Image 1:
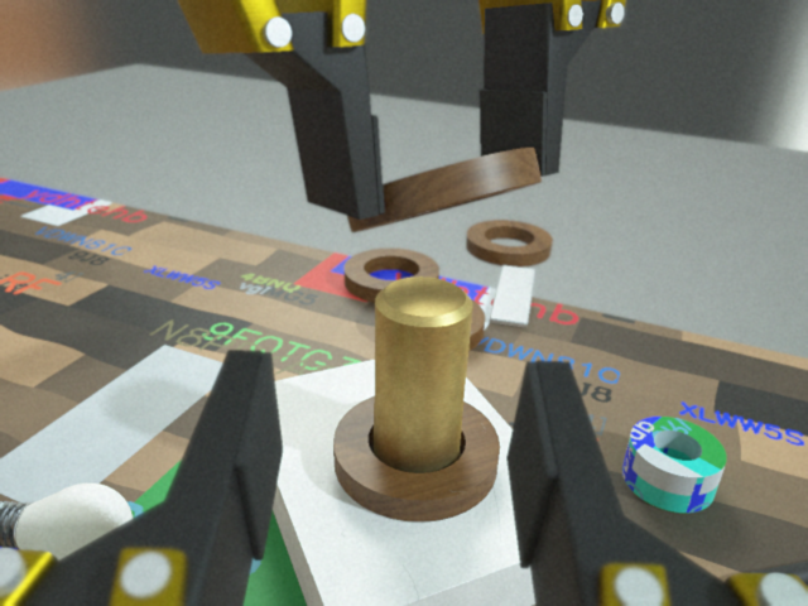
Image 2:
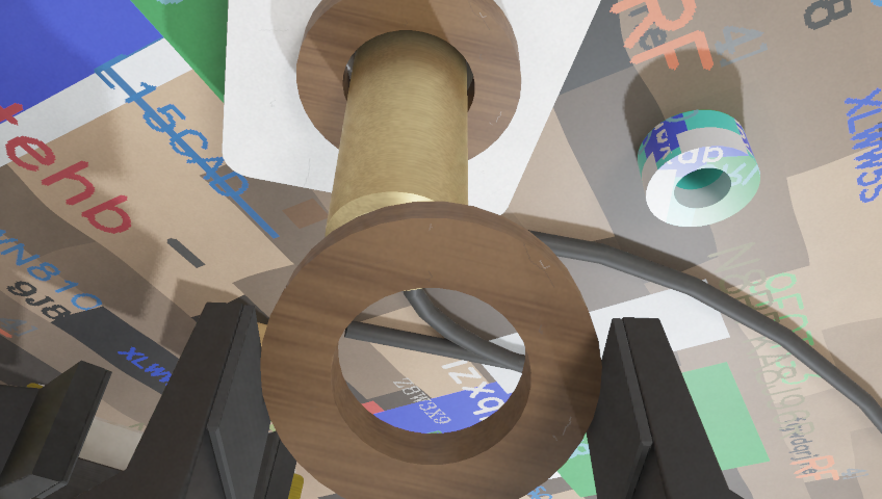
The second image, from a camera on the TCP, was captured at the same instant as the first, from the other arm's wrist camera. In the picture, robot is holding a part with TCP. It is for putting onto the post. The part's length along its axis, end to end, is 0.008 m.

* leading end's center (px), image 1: [445, 208]
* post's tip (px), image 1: [424, 295]
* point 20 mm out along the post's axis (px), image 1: [428, 221]
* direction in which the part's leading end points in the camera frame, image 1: [0.26, 0.96, 0.10]
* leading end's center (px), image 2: [431, 353]
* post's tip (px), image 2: [396, 252]
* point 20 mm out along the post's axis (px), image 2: [388, 350]
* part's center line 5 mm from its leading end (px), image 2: [431, 369]
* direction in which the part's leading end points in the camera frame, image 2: [0.01, -0.34, 0.94]
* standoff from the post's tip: 0.0214 m
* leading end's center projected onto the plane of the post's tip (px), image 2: [435, 247]
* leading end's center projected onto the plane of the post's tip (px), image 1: [440, 286]
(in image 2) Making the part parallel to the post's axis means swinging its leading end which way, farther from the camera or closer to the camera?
closer
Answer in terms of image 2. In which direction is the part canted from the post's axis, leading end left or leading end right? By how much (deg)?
right, 1°
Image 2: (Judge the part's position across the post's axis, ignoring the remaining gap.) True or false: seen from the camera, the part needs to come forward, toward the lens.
False
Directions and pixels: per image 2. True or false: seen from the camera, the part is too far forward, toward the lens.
True
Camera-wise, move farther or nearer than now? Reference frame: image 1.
Nearer
